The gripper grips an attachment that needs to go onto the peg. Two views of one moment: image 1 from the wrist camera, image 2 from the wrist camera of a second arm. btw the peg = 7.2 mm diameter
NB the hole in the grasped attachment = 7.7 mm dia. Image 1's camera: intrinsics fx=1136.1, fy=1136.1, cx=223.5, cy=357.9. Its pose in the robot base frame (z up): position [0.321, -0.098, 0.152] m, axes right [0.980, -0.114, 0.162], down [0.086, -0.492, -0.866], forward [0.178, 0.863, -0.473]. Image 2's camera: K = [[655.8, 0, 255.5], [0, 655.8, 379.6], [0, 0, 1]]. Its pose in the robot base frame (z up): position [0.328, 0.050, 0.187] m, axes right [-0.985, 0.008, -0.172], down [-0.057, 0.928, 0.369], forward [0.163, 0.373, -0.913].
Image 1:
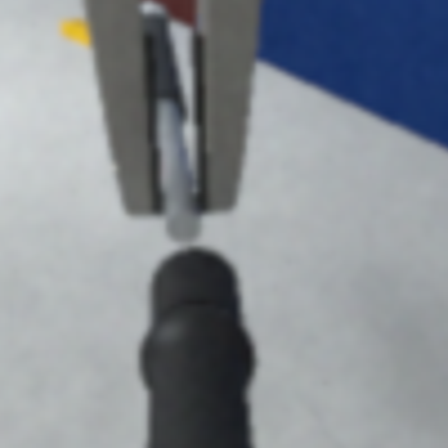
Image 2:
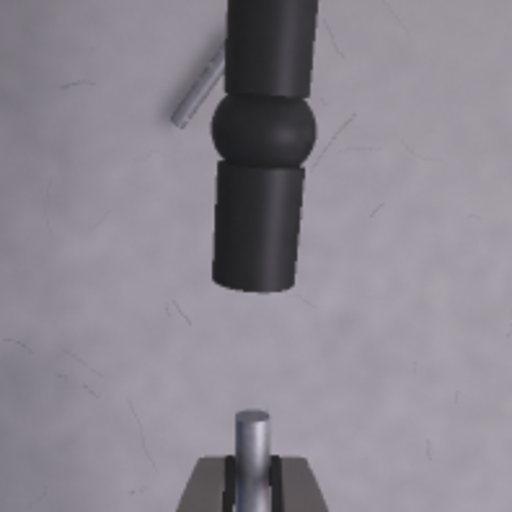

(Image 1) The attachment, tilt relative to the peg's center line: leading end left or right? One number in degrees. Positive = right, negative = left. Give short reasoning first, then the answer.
Leading end at (195, 287)
30 mm back along its center line: (198, 372)
If it were straight, that would be at (212, 384)
The difference has a component of 11.8 px left
At about 6.65 px/mm, that's 11.8 / 6.65 = 1.8 mm
Its tail end leans asin(1.8 / 30) = 3° that way, so its leading end points right
=> 3
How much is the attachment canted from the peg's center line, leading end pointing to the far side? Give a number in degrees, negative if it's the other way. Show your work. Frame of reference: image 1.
Leading end at (195, 287)
30 mm back along its center line: (198, 372)
If it were straight, that would be at (212, 384)
The difference has a component of 13.1 px to the near side
At about 5.49 px/mm, that's 13.1 / 5.49 = 2.4 mm
Its tail end leans asin(2.4 / 30) = 5° that way, so its leading end points to the far side
=> 5
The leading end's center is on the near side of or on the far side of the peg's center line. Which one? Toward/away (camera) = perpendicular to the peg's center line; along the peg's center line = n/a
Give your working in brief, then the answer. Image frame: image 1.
Image 1: leading end at (195, 287), peg at (184, 228)
Image 2: leading end at (253, 282), peg at (252, 416)
Let g be the gap along the axis, d the offset away from image 1's camera, and s the offset to the right in image 1
s ≈ 0.2 mm
In image 1 it looks 10.3 mm out along the axis: 0.45 g + 0.89 d = 10.3
In image 2 it looks 24.9 mm out along the axis: 0.93 g + 0.37 d - 0.05 s = 24.9
Solving: g = 27.8 mm, d = -2.5 mm
=> Near side
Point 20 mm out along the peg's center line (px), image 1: (192, 277)
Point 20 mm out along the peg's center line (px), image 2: (252, 319)
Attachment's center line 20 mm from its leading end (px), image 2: (261, 170)
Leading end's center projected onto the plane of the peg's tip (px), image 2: (253, 420)
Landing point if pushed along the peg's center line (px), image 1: (183, 217)
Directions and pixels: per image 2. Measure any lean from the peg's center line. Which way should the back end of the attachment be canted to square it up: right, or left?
It should be canted left.
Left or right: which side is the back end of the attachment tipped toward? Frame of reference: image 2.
Right
